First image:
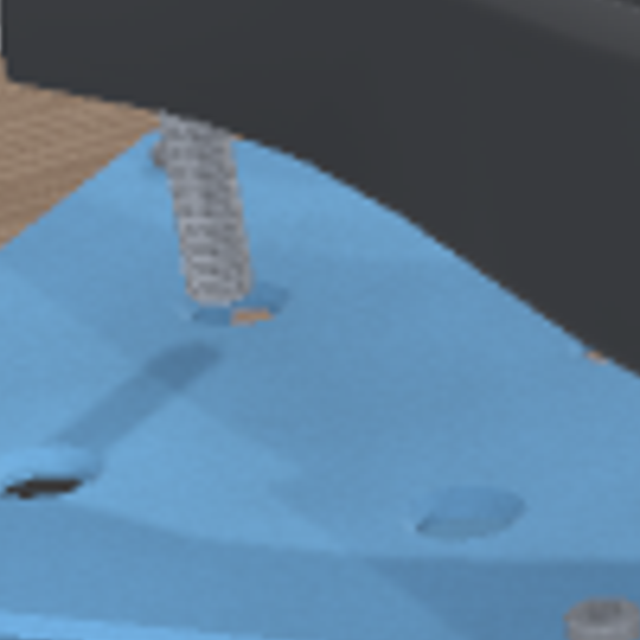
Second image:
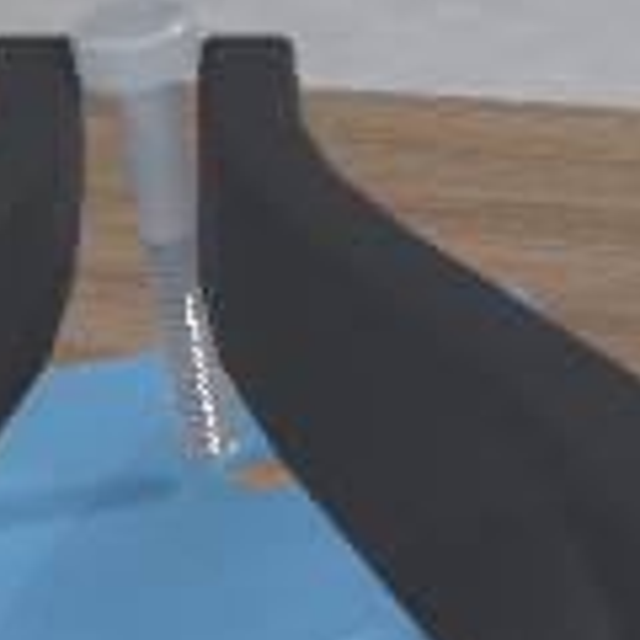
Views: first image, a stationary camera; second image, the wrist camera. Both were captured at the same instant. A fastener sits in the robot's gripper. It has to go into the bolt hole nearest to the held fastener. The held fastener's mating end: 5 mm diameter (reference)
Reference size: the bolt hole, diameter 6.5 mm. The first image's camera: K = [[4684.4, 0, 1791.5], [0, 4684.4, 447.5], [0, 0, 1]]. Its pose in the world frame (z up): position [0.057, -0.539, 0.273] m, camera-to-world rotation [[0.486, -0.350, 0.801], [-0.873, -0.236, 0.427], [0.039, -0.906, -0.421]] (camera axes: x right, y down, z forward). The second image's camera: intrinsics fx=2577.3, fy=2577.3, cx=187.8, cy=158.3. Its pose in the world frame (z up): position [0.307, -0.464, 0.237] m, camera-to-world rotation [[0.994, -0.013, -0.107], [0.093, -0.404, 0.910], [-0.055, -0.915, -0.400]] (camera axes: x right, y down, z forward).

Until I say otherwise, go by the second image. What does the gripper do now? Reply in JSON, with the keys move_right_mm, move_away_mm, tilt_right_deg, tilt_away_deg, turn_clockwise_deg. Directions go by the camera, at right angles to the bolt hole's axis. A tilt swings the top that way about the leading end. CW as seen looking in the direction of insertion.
{"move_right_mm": 4.2, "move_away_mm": 2.7, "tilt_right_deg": 6, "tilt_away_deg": 2, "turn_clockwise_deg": 0}
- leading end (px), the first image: [221, 290]
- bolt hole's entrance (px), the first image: [234, 303]
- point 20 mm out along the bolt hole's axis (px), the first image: [207, 56]
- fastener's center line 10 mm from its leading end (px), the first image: [202, 172]
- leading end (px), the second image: [209, 444]
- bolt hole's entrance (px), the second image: [261, 459]
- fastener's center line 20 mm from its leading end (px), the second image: [169, 229]
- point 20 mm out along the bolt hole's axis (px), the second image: [250, 241]
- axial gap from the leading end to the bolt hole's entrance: 3.2 mm
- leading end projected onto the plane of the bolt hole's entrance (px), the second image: [211, 478]
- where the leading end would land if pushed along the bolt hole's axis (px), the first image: [225, 328]
